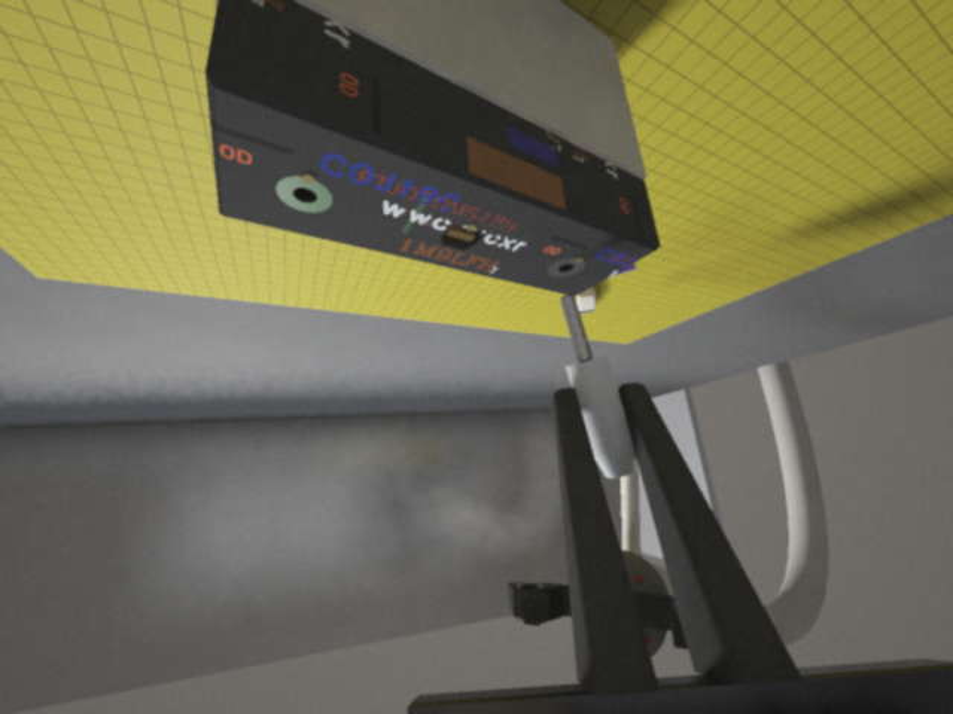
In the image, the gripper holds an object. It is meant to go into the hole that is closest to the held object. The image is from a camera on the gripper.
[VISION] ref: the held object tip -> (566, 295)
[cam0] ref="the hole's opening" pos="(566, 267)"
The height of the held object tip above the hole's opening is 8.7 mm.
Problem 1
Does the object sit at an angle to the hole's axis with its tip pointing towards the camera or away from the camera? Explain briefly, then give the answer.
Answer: If it were straight, the object would be seen about 66° from end-on
It's seen about 80° from end-on
Its rear end leans 80 - 66 = 14° away from the camera, so its tip points towards the camera
Answer: towards

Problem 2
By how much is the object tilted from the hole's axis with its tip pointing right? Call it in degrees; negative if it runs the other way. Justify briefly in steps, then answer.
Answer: Tip at (566, 295)
30 mm back along its center line: (599, 406)
If it were straight, that would be at (584, 408)
The difference has a component of 16.1 px right
At about 4.19 px/mm, that's 16.1 / 4.19 = 3.8 mm
Its rear end leans asin(3.8 / 30) = 7° that way, so its tip points left
Answer: -7

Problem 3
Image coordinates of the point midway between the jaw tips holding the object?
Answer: (596, 389)

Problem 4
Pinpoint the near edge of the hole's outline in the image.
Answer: (565, 264)

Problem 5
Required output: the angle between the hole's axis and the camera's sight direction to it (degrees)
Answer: 62

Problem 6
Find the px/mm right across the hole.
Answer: 3.8

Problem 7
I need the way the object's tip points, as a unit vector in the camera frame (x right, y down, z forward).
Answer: [-0.26, -0.96, 0.09]

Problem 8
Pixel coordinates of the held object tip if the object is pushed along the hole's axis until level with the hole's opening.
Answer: (562, 266)

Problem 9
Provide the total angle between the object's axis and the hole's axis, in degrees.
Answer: 15
